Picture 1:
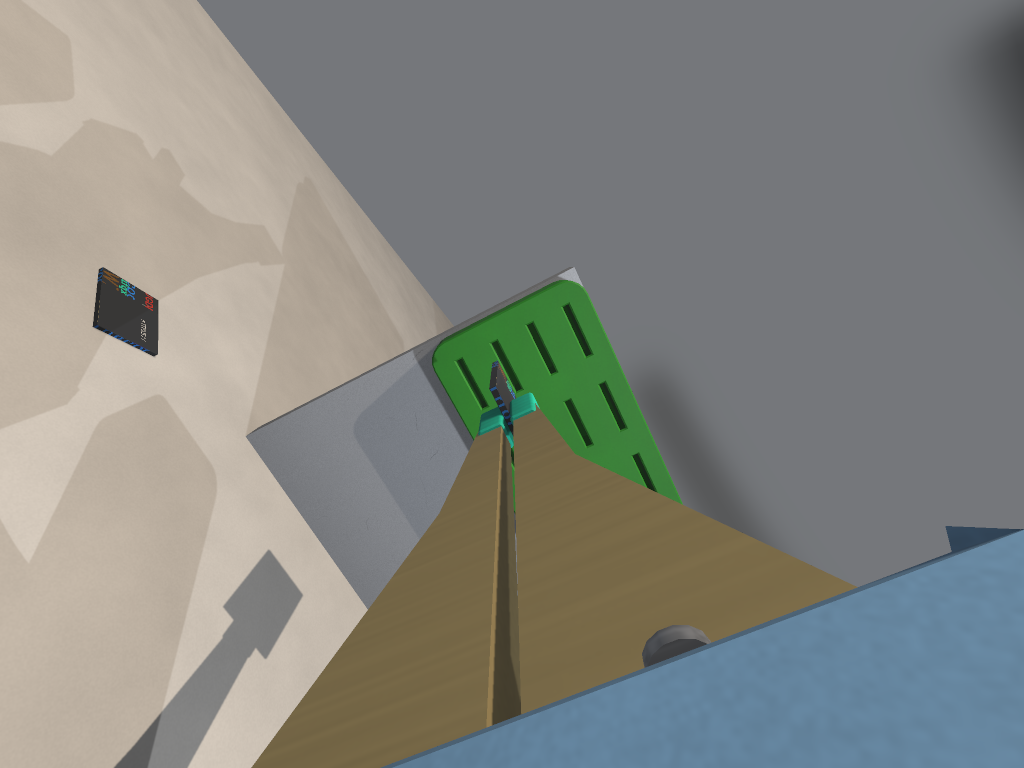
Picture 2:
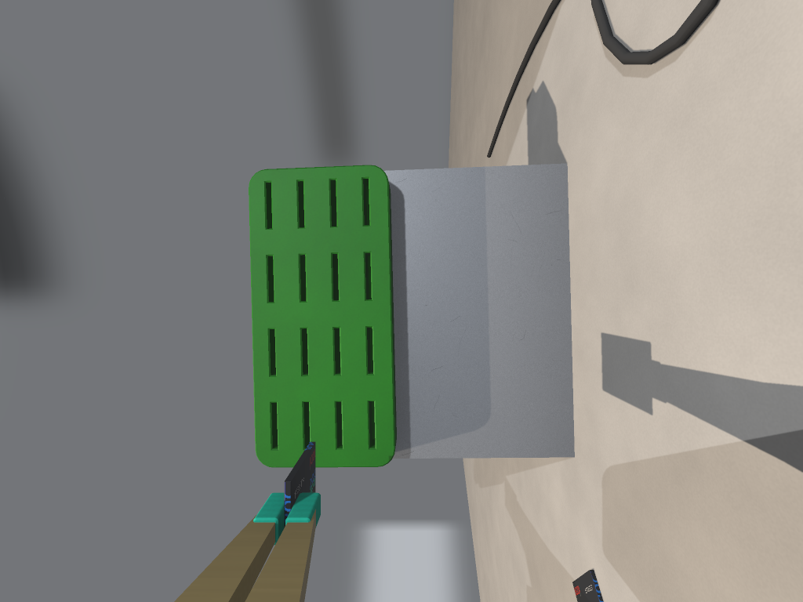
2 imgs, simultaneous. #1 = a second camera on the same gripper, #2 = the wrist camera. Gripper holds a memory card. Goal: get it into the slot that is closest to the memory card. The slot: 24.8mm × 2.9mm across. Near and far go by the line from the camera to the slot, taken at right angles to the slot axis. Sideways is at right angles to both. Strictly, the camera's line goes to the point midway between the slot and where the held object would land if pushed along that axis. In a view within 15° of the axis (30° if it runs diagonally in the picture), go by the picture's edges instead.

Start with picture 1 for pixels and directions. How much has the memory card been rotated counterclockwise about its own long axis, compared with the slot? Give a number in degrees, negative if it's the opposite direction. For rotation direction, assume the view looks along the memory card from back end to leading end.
-1

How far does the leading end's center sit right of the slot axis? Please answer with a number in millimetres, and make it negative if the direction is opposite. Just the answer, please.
-0.7

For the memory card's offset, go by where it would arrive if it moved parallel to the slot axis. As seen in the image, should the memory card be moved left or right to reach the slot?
Right

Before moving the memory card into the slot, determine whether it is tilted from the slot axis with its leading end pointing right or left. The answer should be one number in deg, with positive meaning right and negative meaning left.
+2

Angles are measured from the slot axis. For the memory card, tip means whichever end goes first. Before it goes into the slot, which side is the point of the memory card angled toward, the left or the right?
It's angled toward the right.

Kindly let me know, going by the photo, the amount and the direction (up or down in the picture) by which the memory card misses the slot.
Up, 1.4 mm

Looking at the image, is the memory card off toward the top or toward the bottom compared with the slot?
It's off toward the top of the image.
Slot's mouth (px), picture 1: [506, 366]
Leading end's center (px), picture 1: [510, 392]
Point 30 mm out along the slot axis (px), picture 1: [509, 383]
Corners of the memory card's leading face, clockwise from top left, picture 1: [492, 362], [497, 360], [527, 420], [522, 423]
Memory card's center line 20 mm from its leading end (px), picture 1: [511, 410]
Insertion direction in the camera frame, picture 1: [-0.05, -0.25, 0.97]
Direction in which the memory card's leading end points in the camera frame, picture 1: [-0.01, -0.26, 0.96]
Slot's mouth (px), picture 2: [339, 425]
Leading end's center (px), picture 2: [313, 471]
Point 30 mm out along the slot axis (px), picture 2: [324, 448]
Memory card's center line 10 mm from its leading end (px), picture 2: [306, 484]
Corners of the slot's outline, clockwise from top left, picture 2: [335, 402], [341, 402], [342, 448], [336, 448]
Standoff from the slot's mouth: 48.4 mm
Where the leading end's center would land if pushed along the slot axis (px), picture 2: [339, 428]
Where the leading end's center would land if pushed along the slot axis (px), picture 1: [505, 363]
